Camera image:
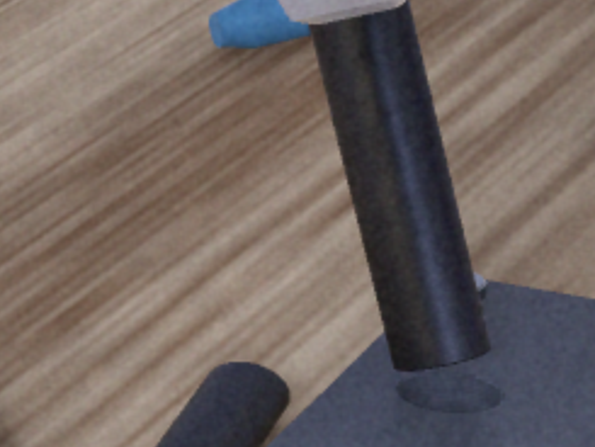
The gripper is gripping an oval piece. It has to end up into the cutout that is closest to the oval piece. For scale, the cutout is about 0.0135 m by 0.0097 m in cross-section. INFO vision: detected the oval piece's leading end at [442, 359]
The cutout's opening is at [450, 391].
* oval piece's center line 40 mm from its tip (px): [363, 33]
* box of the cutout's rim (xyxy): [398, 371, 502, 412]
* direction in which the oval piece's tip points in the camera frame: [0.26, 0.93, 0.27]
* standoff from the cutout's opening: 4.3 mm
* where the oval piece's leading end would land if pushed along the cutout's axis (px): [443, 390]
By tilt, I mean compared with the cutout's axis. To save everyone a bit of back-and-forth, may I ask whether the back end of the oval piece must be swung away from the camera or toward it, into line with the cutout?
Toward
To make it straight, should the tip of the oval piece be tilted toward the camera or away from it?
The tip should be tilted 18° away from the camera.
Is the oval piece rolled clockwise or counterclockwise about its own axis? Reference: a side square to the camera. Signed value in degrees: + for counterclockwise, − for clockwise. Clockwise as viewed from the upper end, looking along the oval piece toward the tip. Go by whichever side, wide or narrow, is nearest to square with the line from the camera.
-32
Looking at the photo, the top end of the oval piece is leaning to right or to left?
left
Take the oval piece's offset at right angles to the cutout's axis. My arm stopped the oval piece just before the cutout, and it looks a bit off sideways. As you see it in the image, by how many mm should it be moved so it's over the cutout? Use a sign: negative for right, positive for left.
-0.9 mm
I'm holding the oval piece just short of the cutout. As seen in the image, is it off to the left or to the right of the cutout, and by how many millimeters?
To the left, 0.9 mm
